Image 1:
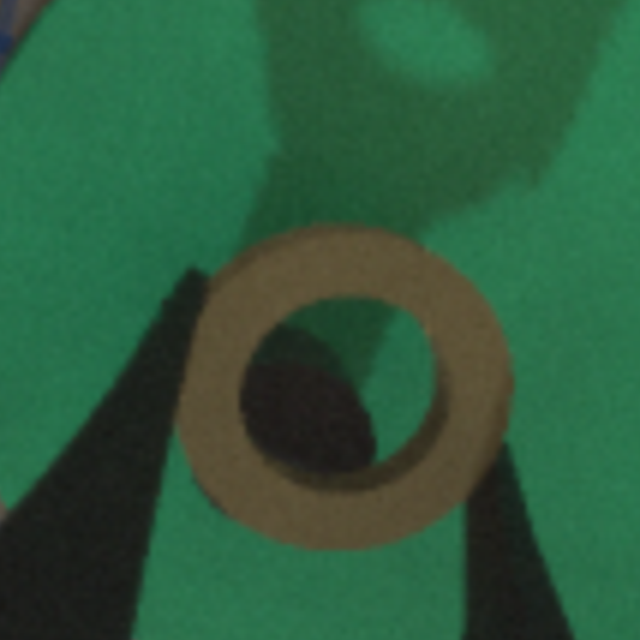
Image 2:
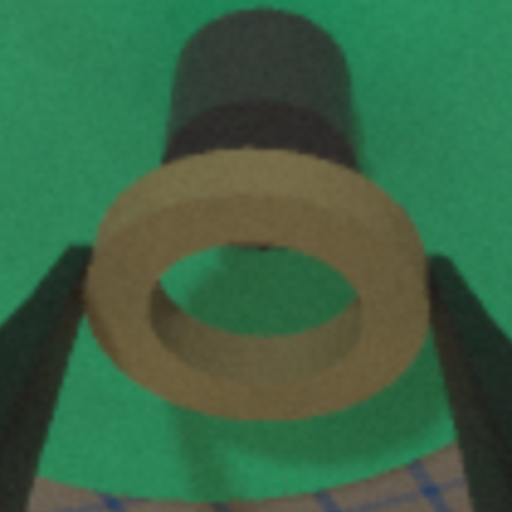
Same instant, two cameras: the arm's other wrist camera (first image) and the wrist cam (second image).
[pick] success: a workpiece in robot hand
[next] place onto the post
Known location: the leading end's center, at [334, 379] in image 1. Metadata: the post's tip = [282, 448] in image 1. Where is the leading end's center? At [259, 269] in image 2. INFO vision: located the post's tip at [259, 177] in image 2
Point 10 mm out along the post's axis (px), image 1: [291, 478]
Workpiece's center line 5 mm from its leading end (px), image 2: [256, 303]
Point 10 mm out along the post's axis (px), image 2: [257, 239]
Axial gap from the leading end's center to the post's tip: 3 mm
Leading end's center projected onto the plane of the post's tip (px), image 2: [260, 251]
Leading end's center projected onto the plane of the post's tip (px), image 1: [330, 372]
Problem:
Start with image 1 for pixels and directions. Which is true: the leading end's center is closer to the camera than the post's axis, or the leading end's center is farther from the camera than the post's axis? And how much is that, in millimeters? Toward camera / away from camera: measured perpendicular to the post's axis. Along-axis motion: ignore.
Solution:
7 mm closer
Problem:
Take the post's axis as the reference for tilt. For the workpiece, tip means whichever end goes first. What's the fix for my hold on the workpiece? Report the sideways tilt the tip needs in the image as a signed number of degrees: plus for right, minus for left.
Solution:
4°
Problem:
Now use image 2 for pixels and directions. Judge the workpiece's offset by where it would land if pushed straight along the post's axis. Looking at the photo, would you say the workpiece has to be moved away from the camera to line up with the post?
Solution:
No
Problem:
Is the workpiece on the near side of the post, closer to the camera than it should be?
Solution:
No
